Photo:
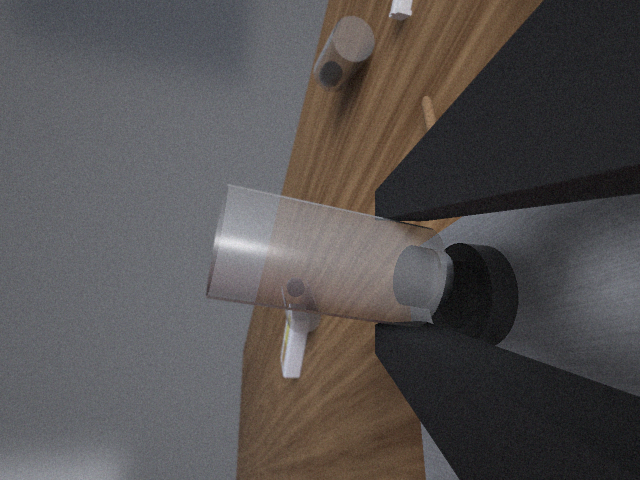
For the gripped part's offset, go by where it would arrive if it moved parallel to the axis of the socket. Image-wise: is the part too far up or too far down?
Too far up

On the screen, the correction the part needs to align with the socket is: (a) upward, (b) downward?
(b) downward

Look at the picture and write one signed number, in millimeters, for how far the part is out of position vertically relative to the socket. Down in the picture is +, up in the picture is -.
-3.4 mm

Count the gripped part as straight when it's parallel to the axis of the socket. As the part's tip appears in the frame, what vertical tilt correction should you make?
Tip tilted up

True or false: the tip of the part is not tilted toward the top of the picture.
True

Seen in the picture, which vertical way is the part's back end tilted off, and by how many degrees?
Up, 5°
